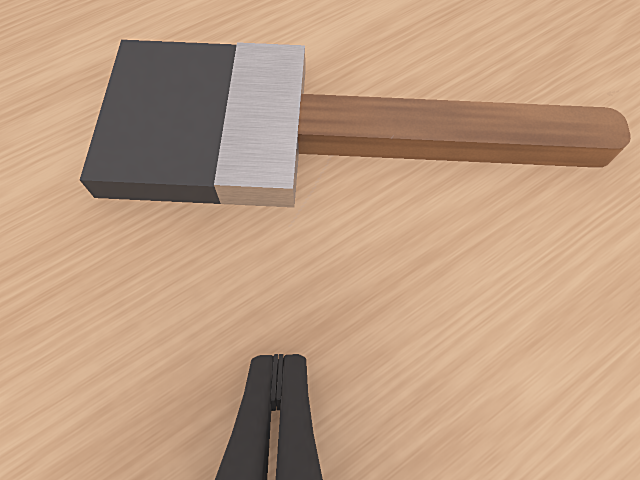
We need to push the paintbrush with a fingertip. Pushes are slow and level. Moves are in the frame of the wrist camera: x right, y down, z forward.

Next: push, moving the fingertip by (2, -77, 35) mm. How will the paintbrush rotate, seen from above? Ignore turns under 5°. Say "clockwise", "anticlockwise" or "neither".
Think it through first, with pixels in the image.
The push goes from (279, 359) to (291, 127).
In the image, it goes mostly up.
The center of mass is at (293, 123).
The push's line passes through the center of mass.
Pushing up, through the center of mass, slides it with almost no turn.
Answer: neither

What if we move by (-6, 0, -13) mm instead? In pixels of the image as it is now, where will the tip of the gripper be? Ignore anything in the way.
(251, 370)
